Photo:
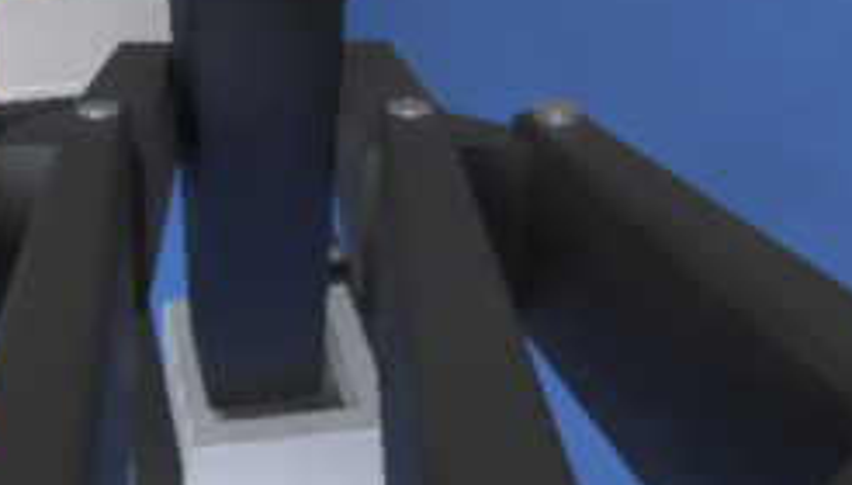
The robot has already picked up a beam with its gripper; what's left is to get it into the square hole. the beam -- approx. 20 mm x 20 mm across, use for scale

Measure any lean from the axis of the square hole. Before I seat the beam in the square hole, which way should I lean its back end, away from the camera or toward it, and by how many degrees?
Away from the camera, by 6 degrees.
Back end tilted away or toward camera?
toward
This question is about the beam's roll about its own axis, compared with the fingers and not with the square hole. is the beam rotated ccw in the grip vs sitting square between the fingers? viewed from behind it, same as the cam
yes
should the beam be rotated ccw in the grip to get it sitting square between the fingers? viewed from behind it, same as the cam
no
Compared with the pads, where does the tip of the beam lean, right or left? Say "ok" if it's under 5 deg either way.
ok
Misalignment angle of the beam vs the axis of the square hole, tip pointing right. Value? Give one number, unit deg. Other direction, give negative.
2
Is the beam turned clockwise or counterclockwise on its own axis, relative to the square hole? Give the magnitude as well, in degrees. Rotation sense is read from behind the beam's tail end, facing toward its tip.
counterclockwise, 2 deg
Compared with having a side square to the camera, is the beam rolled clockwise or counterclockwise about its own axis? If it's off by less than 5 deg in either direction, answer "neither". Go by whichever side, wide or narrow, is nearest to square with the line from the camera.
counterclockwise
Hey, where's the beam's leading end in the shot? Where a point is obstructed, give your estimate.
(253, 354)
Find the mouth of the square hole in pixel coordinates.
(274, 360)
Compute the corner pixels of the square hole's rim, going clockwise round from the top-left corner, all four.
(207, 323), (317, 312), (346, 399), (226, 412)
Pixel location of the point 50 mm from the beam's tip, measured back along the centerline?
(252, 147)
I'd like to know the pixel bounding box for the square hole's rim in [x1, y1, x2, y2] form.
[207, 312, 346, 412]
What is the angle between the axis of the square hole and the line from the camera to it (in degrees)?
43 deg
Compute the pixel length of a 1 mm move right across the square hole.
5.7
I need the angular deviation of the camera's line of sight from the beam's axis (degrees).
36 deg
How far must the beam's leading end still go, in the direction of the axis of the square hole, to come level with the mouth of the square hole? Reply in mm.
2 mm
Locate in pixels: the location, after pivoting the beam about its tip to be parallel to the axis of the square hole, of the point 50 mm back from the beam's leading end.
(264, 123)
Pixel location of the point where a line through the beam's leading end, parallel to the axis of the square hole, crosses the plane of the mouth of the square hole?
(253, 361)
